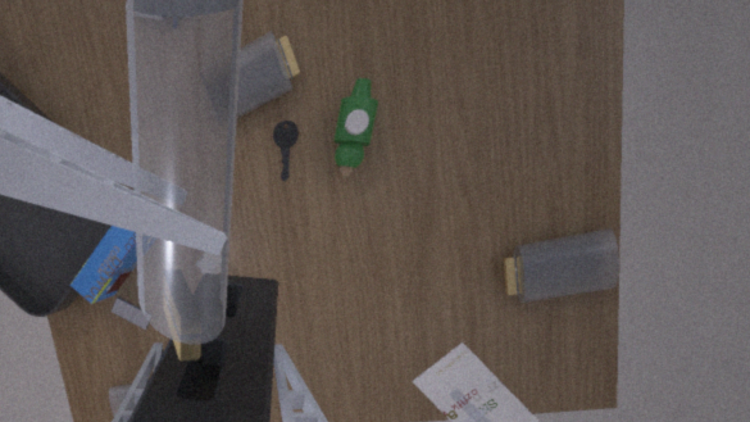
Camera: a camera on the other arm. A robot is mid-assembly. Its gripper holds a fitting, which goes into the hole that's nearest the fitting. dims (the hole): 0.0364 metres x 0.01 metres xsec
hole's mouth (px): [204, 364]
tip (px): [180, 332]
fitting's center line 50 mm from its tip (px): [180, 145]
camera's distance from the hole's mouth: 14.0 cm
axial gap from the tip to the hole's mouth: 9.4 mm
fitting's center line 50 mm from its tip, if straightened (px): [183, 144]
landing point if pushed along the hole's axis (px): [179, 361]

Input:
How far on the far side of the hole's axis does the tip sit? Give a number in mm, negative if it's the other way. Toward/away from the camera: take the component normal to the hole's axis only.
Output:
+1.4

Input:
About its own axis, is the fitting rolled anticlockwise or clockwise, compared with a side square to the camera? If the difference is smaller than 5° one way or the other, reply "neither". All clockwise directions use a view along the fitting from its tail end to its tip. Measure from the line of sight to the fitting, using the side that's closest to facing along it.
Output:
anticlockwise

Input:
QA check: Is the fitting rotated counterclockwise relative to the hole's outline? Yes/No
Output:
Yes

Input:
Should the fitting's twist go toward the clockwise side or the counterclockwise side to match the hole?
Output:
clockwise

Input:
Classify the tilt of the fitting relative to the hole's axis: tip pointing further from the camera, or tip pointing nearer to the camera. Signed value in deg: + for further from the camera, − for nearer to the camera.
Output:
+3

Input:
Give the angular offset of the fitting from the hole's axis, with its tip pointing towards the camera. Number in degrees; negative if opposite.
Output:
-3

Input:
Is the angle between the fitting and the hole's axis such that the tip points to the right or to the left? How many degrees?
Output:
right, 1°

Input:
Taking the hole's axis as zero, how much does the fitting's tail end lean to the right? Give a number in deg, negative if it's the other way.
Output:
-1
